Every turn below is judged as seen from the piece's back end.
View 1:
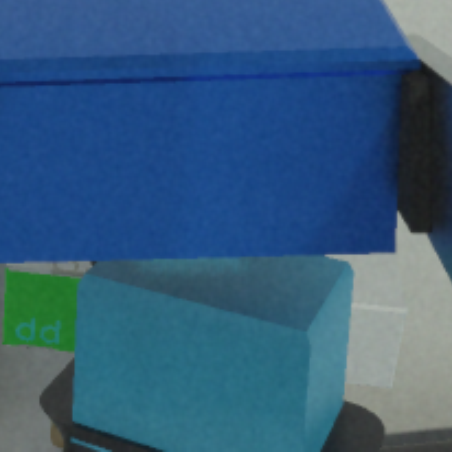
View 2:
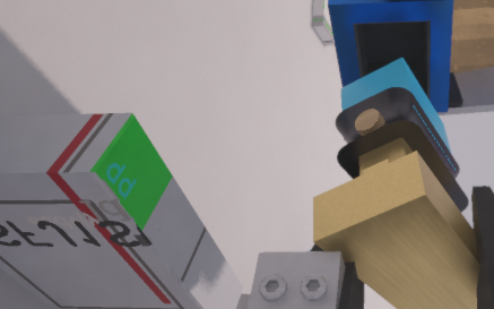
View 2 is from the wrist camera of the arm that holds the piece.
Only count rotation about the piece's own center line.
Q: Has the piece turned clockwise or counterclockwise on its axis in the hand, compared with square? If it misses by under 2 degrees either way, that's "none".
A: counterclockwise
